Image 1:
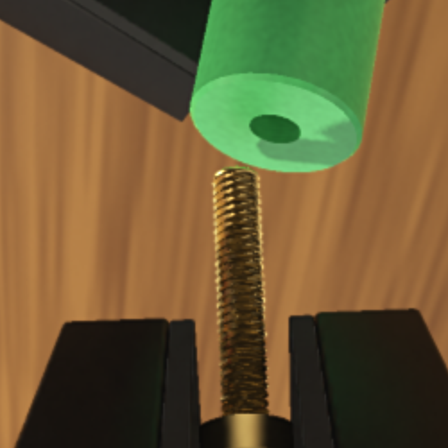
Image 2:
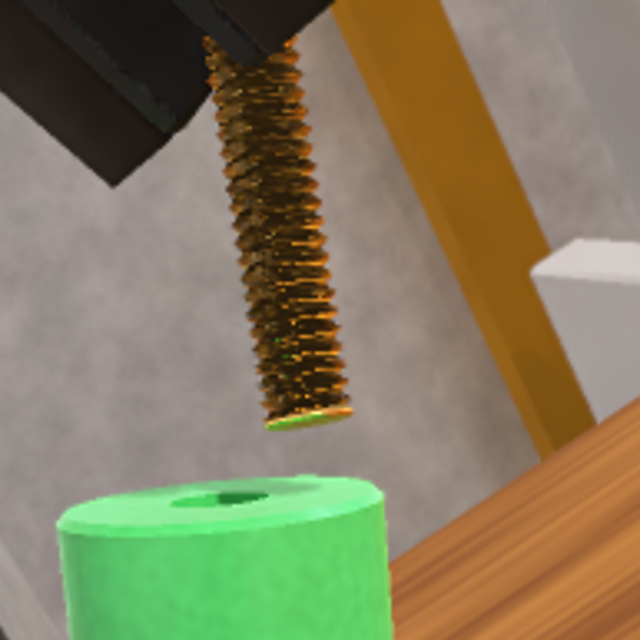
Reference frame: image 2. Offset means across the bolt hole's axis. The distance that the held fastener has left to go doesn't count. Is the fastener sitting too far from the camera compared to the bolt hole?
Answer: No

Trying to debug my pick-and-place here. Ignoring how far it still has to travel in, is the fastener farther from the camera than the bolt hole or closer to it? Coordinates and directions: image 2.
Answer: Closer

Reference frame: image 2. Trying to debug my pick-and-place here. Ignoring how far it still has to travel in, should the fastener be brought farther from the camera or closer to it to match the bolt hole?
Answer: Farther

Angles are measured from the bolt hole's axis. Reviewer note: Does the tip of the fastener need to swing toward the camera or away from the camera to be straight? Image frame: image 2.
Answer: The tip needs to swing 11° away from the camera.

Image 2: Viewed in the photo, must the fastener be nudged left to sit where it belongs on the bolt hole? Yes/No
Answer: Yes

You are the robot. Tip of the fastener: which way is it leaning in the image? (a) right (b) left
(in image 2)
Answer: a

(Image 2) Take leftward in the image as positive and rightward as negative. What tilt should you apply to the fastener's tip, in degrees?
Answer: 4°
